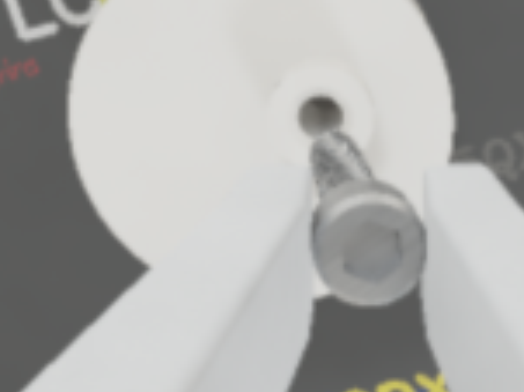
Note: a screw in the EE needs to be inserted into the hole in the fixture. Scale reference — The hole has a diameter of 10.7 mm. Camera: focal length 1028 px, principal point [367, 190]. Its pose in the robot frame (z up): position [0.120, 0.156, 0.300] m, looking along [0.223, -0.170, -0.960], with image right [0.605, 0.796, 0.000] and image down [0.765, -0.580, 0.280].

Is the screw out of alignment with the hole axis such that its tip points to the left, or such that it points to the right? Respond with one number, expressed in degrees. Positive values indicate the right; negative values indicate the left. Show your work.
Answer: Tip at [334, 155]
50 mm back along its center line: [362, 227]
If it were straight, that would be at [323, 242]
The difference has a component of 39.0 px to the right
At about 7.05 px/mm, that's 39.0 / 7.05 = 5.5 mm
Its rear end leans asin(5.5 / 50) = 6° that way, so its tip points to the left
Answer: -6
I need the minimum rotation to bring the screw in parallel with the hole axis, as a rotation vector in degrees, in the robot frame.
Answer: [7, -2, 0]
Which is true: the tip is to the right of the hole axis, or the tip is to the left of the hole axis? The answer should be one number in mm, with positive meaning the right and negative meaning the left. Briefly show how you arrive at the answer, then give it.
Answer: Tip at [334, 155], hole at [320, 119]
Gap along the axis ≈ 39.7 mm
Pushed straight in, it lands at [339, 112]
Its miss has a component of 19.6 px to the right
Scale that way ≈ 4.42 px/mm
Offset = 19.6 / 4.42 = 4.4 mm
Answer: 4.4
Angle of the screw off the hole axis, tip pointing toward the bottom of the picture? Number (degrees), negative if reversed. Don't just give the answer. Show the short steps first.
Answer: Tip at [334, 155]
50 mm back along its center line: [362, 227]
If it were straight, that would be at [323, 242]
The difference has a component of 14.5 px toward the top of the picture
At about 6.68 px/mm, that's 14.5 / 6.68 = 2.2 mm
Its rear end leans asin(2.2 / 50) = 3° that way, so its tip points toward the bottom of the picture
Answer: 3
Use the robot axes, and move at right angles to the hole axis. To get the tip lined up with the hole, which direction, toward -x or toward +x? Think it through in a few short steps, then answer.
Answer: Move to the right ≈ -4.4 mm, along [0.60, 0.80, 0.00]
Move toward the bottom of the picture ≈ 1.7 mm, along [0.80, -0.60, 0.00]
x: -4.4 × 0.6 + 1.7 × 0.8 = -1.3 mm
Answer: -x
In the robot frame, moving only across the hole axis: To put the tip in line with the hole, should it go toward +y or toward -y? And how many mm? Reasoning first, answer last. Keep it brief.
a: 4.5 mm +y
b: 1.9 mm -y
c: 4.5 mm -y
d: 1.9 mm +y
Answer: Move to the right ≈ -4.4 mm, along [0.60, 0.80, 0.00]
Move toward the bottom of the picture ≈ 1.7 mm, along [0.80, -0.60, 0.00]
y: -4.4 × 0.8 + 1.7 × -0.6 = -4.5 mm
Answer: c
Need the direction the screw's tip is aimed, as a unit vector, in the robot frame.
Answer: [-0.03, -0.11, -0.99]
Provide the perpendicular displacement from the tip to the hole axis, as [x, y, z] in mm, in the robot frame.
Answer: [-1.3, -4.6, 0.0]
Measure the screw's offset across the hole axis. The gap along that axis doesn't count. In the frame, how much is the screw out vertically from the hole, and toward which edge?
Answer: 1.7 mm, toward the top edge
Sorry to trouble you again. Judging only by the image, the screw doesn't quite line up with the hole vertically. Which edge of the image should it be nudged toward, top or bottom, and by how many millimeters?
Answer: Bottom, 1.7 mm
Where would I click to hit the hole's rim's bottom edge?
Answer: [320, 142]
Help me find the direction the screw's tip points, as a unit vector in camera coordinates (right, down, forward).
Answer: [-0.11, -0.24, 0.97]
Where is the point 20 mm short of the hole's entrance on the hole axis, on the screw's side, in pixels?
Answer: [316, 140]
